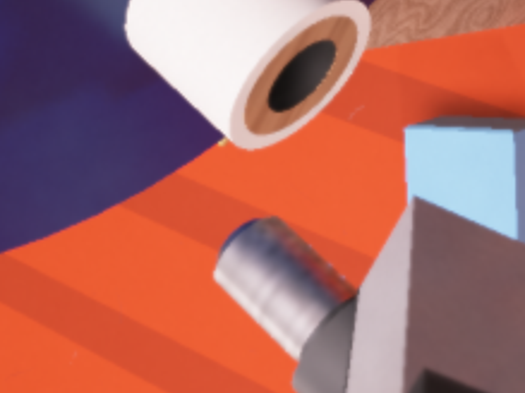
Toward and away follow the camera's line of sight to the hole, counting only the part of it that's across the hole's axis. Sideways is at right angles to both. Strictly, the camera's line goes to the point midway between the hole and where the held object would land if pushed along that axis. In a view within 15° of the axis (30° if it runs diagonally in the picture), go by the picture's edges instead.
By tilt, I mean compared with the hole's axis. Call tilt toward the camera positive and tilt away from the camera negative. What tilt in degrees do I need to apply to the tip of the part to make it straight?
+3°

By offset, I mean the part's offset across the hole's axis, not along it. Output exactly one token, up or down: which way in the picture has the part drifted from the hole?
down
